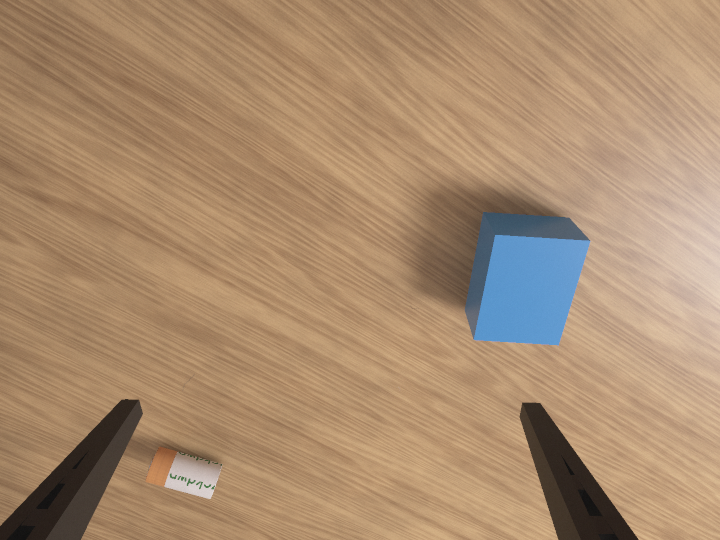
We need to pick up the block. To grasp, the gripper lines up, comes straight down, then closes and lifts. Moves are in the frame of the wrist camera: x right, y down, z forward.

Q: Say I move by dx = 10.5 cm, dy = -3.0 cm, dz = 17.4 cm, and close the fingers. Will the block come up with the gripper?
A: Yes.
